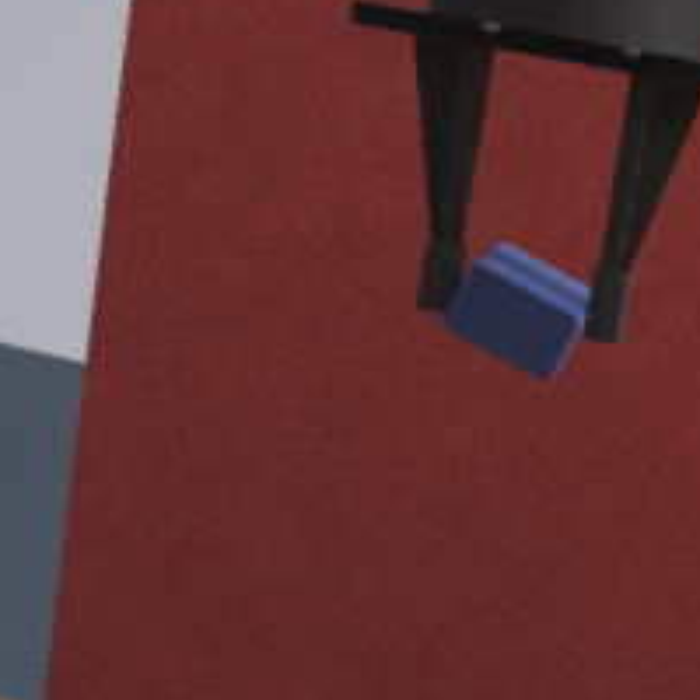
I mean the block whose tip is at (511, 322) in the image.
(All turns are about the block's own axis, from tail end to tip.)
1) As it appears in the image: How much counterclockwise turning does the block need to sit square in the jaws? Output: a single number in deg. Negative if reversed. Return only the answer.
19
